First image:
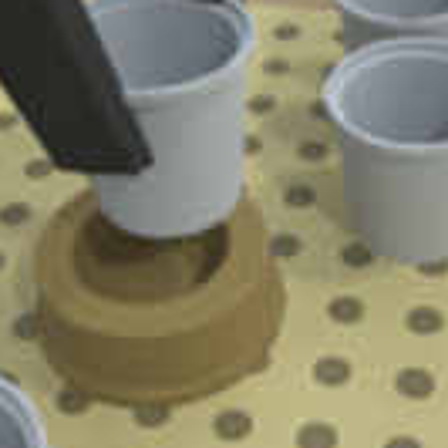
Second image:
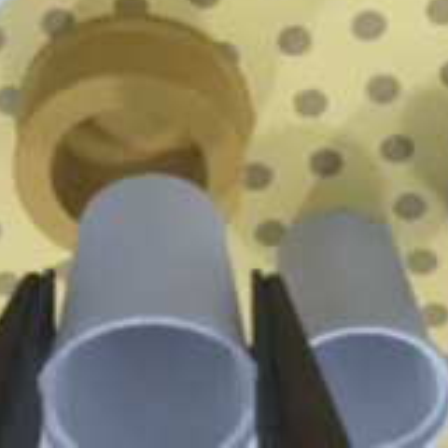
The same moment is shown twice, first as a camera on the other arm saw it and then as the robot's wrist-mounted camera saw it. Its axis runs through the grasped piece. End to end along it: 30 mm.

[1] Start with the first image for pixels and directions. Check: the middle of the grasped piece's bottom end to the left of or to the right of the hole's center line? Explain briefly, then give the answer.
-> Leading end at (170, 188), hole at (149, 244)
Gap along the axis ≈ 10.3 mm
Pushed straight in, it lands at (177, 232)
Its miss has a component of 28.9 px to the right
Scale that way ≈ 5.84 px/mm
Offset = 28.9 / 5.84 = 4.9 mm
Final answer: right

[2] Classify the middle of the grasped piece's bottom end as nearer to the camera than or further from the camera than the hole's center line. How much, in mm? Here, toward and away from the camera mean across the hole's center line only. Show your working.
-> The first image: leading end at (170, 188), hole at (149, 244)
The second image: leading end at (151, 235), hole at (128, 175)
Let g be the gap along the axis, d the offset away from the first image's camera, and s the offset to the right in the first image
s ≈ 5.0 mm
In the first image it looks 8.6 mm out along the axis: 0.72 g + 0.7 d - 0.01 s = 8.6
In the second image it looks 8.5 mm out along the axis: 0.65 g - 0.52 d + 0.56 s = 8.5
Solving: g = 10.2 mm, d = 1.8 mm
Final answer: 1.8 mm further

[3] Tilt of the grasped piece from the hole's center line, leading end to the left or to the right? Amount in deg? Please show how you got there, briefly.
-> Leading end at (170, 188)
30 mm back along its center line: (152, 37)
If it were straight, that would be at (148, 41)
The difference has a component of 4.6 px to the right
At about 6.6 px/mm, that's 4.6 / 6.6 = 0.7 mm
Its back end leans asin(0.7 / 30) = 1° that way, so its leading end points to the left
Final answer: 1 deg left
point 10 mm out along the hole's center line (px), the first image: (142, 201)
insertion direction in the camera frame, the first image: [0.10, 0.78, 0.62]
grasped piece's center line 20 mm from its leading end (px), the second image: (150, 342)
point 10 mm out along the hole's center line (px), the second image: (124, 219)
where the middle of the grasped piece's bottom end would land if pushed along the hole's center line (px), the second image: (154, 189)
